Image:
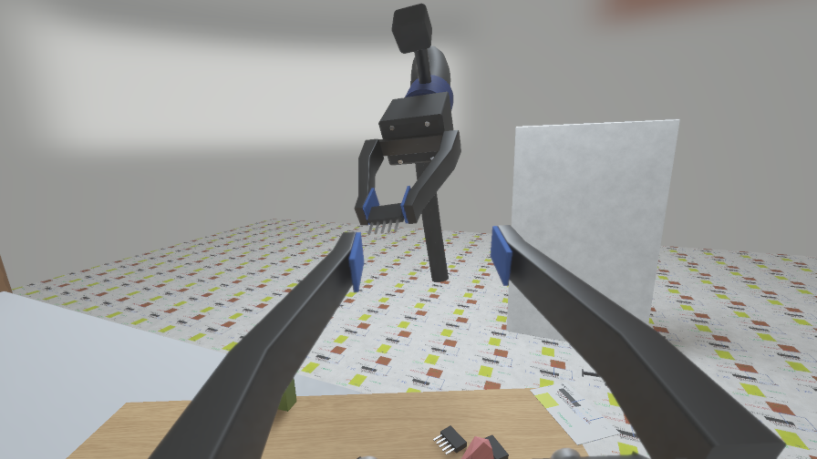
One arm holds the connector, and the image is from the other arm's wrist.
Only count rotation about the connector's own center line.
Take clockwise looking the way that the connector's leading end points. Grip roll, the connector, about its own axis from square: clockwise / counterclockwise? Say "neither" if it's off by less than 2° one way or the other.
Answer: Clockwise

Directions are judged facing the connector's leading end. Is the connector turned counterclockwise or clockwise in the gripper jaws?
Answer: Counterclockwise
